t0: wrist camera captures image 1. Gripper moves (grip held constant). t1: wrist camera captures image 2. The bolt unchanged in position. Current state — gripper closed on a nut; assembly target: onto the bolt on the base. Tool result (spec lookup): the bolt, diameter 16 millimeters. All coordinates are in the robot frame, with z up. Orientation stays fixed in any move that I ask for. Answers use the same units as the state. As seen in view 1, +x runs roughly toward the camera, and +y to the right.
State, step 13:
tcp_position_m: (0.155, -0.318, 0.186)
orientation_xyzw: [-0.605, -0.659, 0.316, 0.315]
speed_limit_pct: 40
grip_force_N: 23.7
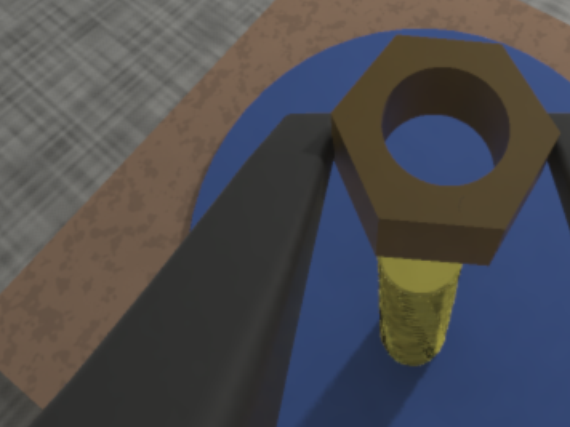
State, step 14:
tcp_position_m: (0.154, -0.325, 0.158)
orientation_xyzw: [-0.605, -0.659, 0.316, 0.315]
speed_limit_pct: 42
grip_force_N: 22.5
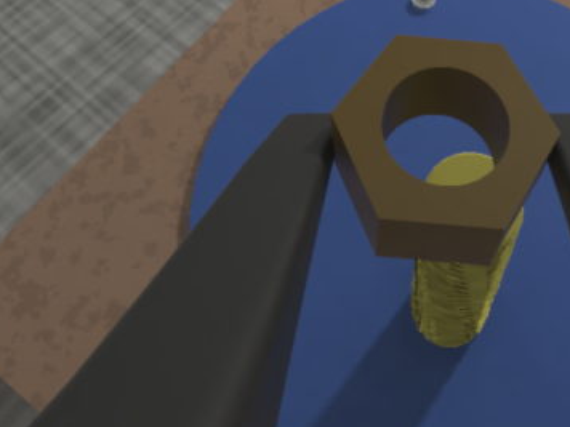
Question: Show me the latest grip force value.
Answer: 22.5 N

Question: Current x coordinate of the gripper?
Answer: 0.154

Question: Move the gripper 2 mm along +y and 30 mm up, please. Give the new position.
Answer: (0.154, -0.323, 0.188)

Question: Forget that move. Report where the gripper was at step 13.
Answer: (0.155, -0.318, 0.186)
